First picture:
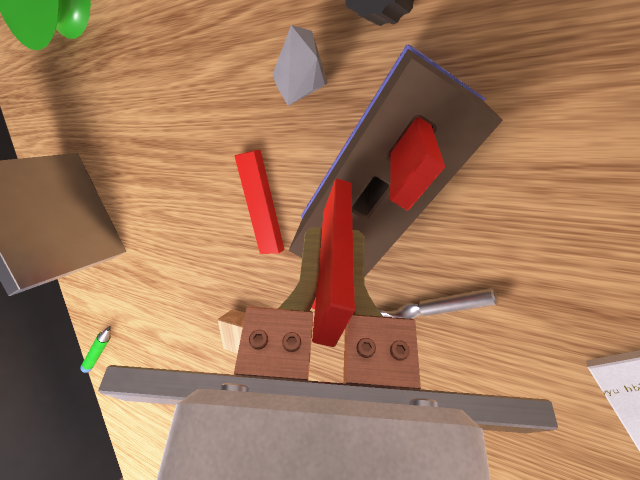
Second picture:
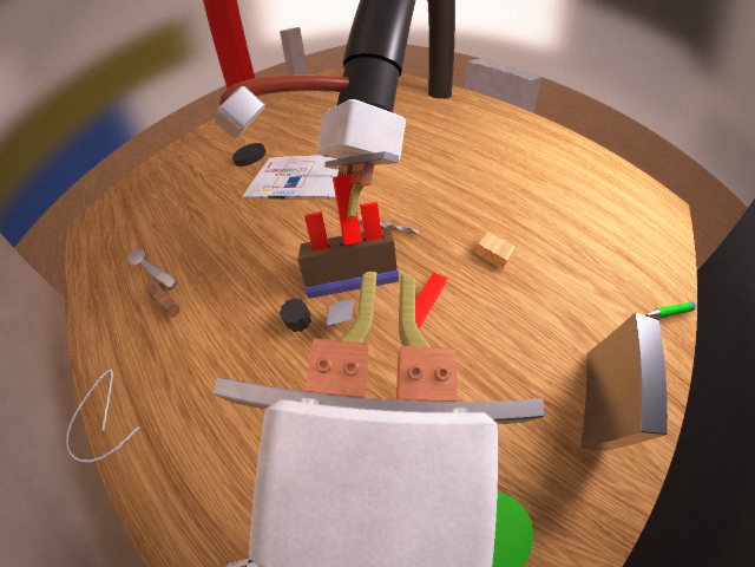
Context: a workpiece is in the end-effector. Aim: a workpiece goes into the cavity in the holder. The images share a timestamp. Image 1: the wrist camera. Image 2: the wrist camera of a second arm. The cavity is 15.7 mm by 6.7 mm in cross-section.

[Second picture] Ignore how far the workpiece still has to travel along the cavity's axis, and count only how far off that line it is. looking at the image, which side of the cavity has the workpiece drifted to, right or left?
right
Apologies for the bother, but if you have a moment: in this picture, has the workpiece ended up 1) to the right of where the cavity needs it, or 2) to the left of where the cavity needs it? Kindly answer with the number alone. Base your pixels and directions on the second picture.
1
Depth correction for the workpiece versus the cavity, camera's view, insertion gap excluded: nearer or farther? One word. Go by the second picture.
farther
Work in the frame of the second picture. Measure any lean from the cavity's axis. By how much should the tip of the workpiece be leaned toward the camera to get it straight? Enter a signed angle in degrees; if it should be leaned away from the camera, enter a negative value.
-8°
